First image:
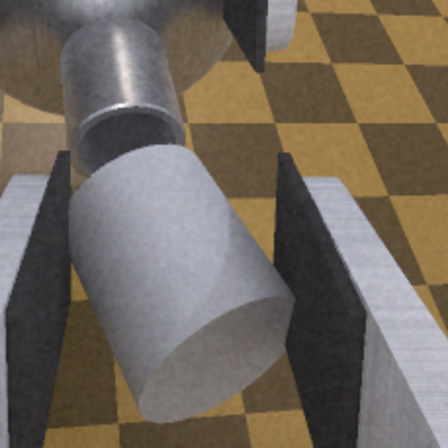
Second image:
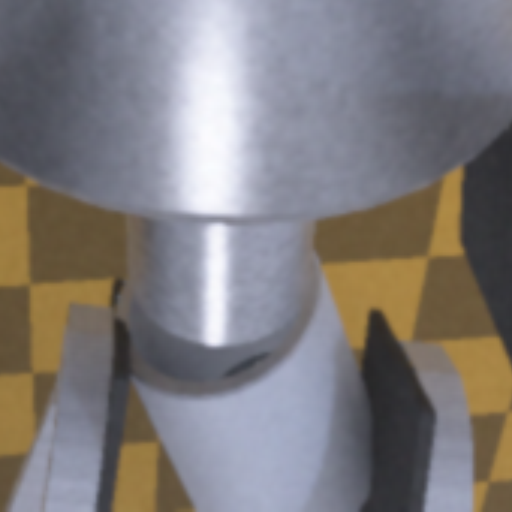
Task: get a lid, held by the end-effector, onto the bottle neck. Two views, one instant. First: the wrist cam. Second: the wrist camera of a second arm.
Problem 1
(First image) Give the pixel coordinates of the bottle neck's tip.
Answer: (127, 147)

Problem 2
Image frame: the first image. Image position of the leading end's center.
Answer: (133, 201)

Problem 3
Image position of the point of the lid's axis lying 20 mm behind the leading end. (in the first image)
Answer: (204, 326)

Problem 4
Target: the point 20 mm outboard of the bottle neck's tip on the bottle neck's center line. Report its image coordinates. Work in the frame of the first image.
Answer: (148, 270)

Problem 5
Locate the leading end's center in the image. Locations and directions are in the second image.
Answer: (215, 295)

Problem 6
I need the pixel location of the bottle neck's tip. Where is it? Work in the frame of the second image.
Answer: (219, 268)

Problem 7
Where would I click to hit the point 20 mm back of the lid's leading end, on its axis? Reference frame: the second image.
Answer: (270, 423)

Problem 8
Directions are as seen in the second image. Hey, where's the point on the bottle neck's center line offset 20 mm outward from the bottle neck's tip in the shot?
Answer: (216, 412)

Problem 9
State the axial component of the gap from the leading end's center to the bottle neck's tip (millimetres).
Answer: 7 mm

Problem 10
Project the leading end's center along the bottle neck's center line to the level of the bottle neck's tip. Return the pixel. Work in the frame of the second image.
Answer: (216, 242)

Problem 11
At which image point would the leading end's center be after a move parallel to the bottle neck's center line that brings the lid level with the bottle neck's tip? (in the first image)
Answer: (126, 162)

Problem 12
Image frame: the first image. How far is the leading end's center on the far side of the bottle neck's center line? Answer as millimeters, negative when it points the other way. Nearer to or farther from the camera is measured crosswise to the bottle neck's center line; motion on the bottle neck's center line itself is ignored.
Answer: +3

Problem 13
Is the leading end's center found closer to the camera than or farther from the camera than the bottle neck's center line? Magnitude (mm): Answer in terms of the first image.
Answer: Farther, 3 mm

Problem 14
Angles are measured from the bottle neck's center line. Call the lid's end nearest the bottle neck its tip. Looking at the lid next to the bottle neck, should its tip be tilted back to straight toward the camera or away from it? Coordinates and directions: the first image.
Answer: Its tip should be tilted back away from the camera.
